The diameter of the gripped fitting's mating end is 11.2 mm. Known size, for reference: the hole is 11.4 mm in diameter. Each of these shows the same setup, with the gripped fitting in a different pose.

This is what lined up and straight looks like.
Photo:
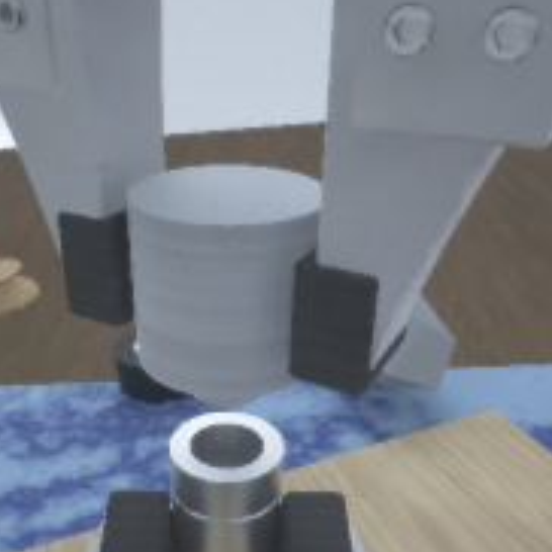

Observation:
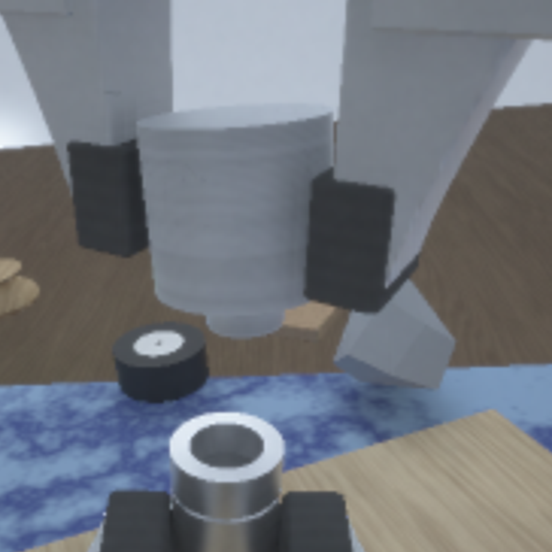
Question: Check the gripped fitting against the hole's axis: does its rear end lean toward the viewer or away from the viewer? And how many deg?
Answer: Away, 5°
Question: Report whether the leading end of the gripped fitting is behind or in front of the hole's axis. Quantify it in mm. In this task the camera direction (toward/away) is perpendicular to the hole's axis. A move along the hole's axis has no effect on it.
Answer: Behind, 4.7 mm
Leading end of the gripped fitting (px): (245, 322)
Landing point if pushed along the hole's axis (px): (243, 426)

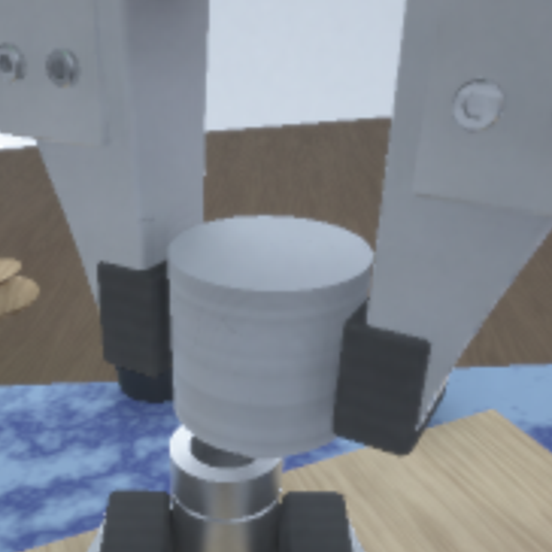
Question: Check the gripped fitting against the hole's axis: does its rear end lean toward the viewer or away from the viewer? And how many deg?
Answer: 0°
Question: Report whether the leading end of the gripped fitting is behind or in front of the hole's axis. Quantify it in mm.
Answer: In front, 4.1 mm
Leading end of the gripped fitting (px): (262, 436)
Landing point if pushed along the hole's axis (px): (261, 462)

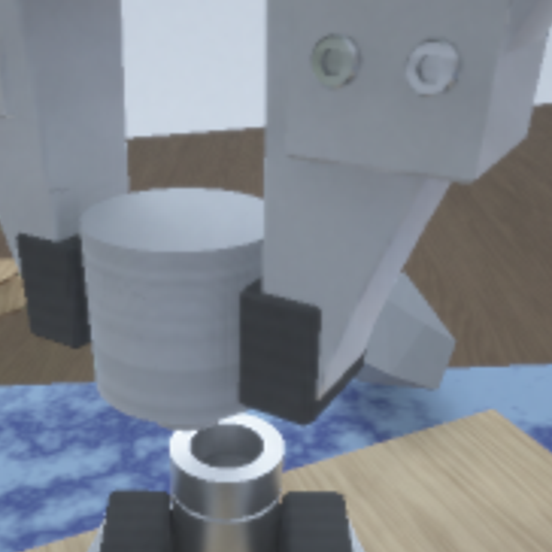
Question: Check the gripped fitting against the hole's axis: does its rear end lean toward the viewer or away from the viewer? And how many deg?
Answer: Away, 1°
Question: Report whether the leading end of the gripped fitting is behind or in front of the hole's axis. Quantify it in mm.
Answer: In front, 2.5 mm
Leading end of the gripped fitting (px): (187, 409)
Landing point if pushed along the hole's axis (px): (189, 455)

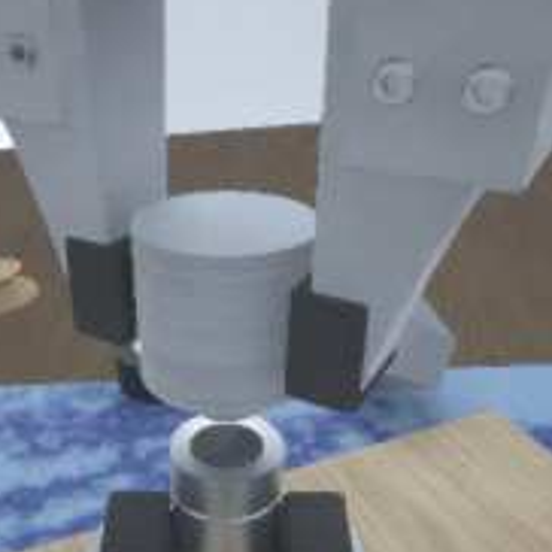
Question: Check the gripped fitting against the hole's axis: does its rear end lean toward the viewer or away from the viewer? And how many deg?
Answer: 0°
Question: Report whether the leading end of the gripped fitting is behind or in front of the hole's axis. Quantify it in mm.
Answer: Behind, 2.7 mm
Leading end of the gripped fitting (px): (226, 401)
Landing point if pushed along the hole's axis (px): (226, 434)

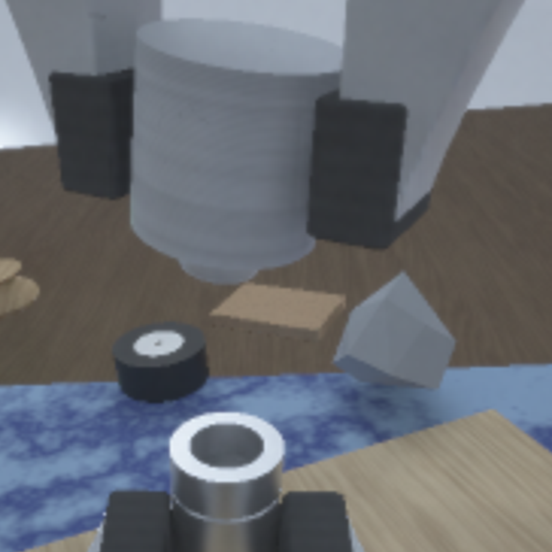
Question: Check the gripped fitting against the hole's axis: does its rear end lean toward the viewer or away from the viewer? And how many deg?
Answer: Toward, 6°
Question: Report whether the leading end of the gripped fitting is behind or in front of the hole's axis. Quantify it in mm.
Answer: Behind, 5.2 mm
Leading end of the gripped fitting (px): (218, 264)
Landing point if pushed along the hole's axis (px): (219, 424)
